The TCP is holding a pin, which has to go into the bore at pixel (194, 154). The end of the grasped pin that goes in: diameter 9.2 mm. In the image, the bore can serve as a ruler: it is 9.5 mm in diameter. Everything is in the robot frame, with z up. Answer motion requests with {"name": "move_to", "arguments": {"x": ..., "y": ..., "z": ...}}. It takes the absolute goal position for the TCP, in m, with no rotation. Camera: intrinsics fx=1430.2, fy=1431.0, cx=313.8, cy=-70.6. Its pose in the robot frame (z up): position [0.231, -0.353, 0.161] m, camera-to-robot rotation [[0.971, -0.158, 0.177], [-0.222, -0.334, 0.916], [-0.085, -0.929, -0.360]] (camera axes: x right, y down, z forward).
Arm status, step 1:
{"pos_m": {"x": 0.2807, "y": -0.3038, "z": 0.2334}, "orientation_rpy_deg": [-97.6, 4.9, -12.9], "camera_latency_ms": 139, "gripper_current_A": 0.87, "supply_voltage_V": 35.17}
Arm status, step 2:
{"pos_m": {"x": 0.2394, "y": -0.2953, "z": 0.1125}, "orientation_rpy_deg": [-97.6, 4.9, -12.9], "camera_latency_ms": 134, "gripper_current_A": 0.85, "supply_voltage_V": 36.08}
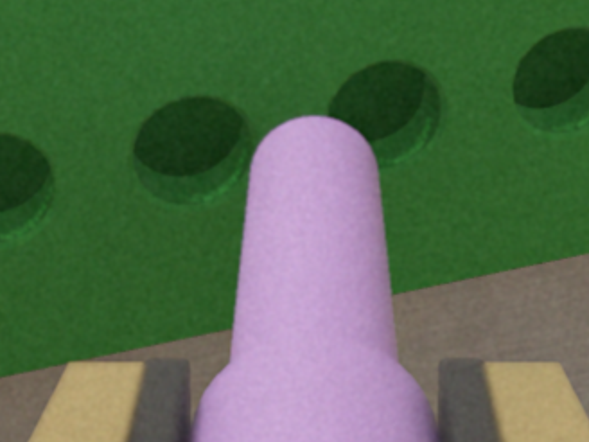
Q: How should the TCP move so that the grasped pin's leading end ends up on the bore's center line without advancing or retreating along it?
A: {"name": "move_to", "arguments": {"x": 0.2315, "y": -0.2953, "z": 0.1112}}
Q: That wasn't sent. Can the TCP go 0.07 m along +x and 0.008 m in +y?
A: {"name": "move_to", "arguments": {"x": 0.3094, "y": -0.2873, "z": 0.1125}}
